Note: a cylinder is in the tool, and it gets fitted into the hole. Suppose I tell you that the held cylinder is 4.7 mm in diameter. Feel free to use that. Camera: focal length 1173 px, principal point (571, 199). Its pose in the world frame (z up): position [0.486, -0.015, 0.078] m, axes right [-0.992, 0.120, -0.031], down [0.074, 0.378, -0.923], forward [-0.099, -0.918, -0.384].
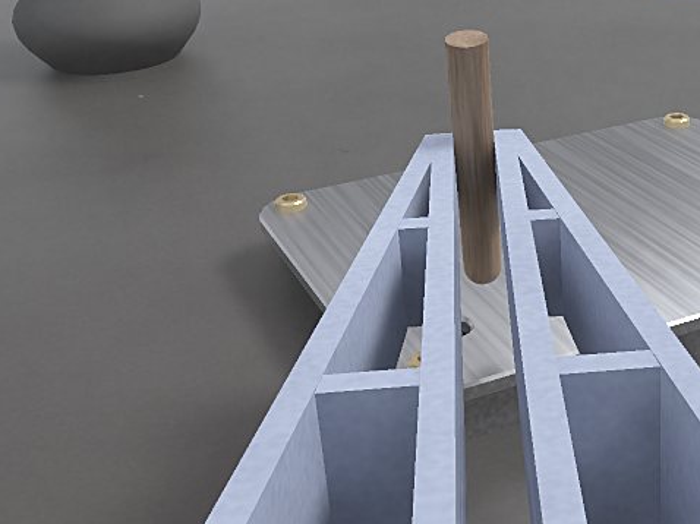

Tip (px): (483, 280)
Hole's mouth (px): (449, 326)
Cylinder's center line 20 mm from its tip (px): (473, 137)
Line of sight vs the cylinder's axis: 55 degrees
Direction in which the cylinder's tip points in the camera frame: [0.02, 0.85, 0.52]
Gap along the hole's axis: 6.2 mm
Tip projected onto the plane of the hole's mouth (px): (486, 325)
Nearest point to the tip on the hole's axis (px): (446, 281)

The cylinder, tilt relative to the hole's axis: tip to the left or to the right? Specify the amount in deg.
0 degrees

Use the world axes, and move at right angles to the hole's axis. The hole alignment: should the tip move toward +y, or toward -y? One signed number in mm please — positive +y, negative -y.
-0.5

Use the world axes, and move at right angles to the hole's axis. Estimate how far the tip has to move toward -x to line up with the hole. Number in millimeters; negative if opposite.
-4.6

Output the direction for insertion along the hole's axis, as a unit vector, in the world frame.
[0.00, 0.00, -1.00]

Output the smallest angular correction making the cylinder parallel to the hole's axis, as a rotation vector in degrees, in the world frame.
[9, 0, 0]

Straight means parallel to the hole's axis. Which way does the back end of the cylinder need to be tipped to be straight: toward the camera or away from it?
The back end needs to be tipped away from the camera.

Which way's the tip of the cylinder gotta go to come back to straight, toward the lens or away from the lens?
Toward
